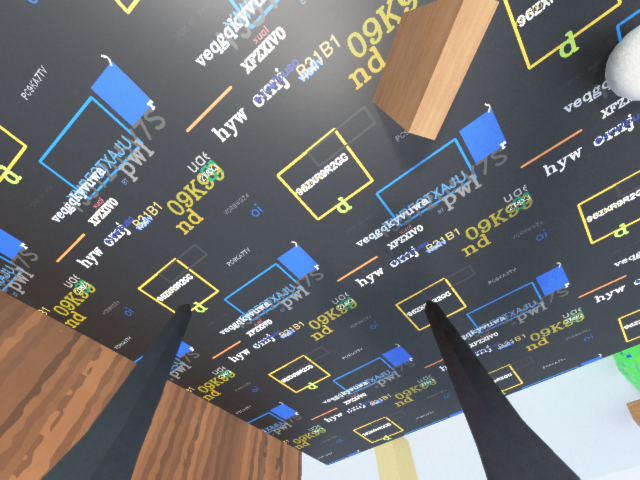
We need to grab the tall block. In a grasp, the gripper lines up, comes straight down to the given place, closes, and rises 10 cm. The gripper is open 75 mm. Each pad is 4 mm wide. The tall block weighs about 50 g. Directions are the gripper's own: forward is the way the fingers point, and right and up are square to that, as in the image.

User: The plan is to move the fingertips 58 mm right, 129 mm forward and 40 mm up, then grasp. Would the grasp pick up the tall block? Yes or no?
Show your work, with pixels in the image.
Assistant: Open fingertips: (342, 106) and (463, 107)
Their height above the table: 55 mm
Way in: clear.
The fingers overlap it by 45 mm from their tips.
Width at the pads: 17 mm
Once gripped, the pads press on it head-on.
Weight: about 50 g
Center of mass: (416, 67), 22 mm horizontally from the middle of where it's gripped
The pads can hold that.
Answer: Yes

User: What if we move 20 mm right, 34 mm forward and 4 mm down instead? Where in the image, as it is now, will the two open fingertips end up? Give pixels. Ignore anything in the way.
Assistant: (267, 255) and (443, 253)

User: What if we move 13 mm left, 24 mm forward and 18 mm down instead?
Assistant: (187, 297) and (367, 295)
